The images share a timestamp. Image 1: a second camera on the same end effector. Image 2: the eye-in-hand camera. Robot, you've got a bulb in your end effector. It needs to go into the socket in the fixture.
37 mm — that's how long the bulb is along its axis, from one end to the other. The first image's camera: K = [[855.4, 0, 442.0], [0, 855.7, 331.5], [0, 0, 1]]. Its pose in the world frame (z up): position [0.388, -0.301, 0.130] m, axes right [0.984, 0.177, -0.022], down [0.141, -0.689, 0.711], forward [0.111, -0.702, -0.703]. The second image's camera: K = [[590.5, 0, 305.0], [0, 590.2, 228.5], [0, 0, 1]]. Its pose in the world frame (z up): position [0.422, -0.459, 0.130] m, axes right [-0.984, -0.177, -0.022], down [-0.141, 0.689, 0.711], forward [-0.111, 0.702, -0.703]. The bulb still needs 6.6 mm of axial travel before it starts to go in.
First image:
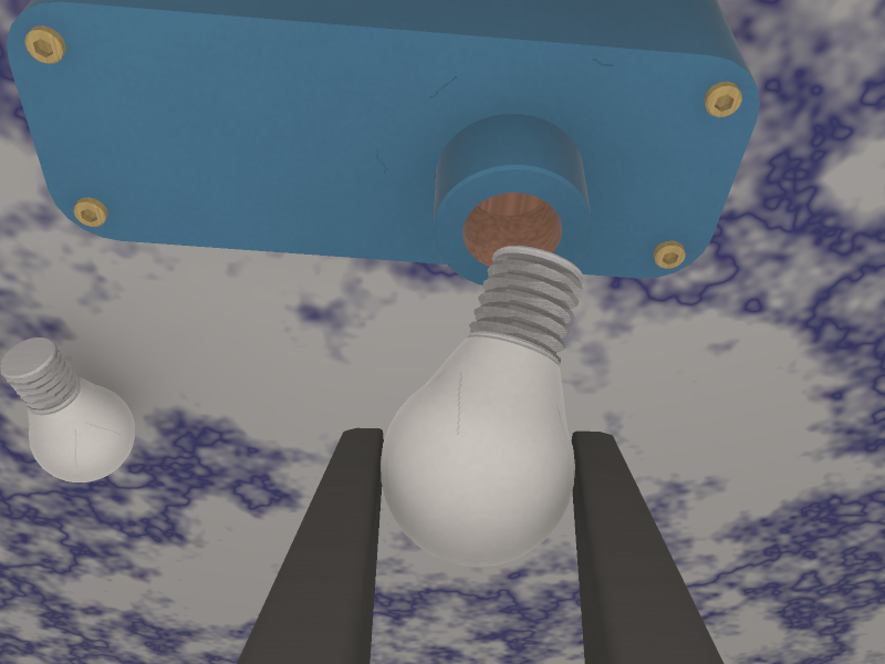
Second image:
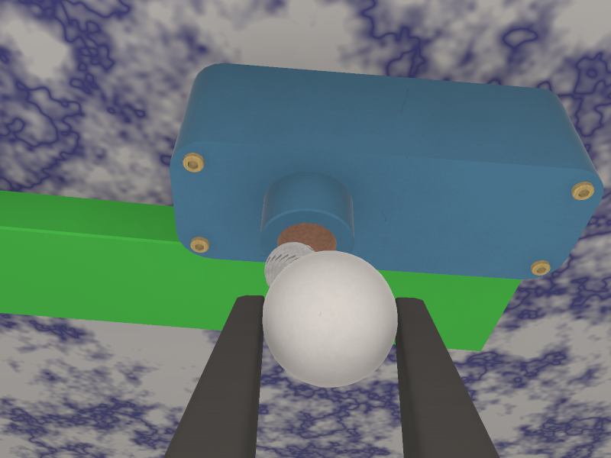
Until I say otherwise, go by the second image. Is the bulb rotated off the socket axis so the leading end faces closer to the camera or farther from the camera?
farther
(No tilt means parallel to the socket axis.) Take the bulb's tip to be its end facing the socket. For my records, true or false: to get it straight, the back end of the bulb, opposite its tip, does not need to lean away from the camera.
False
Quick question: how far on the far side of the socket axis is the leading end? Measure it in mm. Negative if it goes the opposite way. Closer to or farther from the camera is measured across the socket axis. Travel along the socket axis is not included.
+0.4
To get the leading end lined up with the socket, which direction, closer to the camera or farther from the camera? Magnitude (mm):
0.4 mm closer
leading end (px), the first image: x=539, y=265
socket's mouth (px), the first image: x=512, y=233
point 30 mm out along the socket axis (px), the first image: x=522, y=414
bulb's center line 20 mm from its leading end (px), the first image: x=491, y=419
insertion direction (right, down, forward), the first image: [0.02, -0.71, 0.70]
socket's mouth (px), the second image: x=306, y=244
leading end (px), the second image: x=291, y=268
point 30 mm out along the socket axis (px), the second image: x=303, y=366
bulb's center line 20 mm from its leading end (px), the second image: x=319, y=304
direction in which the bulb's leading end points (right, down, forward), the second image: [-0.27, -0.26, 0.93]
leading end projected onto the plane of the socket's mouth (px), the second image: x=292, y=244
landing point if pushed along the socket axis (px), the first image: x=536, y=231
